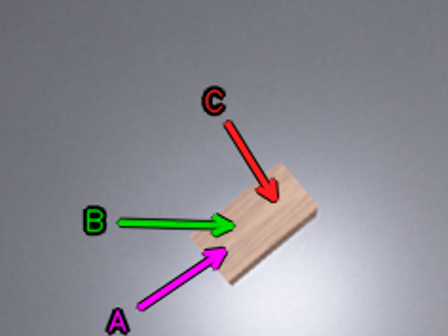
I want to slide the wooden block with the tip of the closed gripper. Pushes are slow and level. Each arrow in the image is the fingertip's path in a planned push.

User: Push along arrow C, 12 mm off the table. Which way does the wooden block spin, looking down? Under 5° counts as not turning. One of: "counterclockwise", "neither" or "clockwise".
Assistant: clockwise
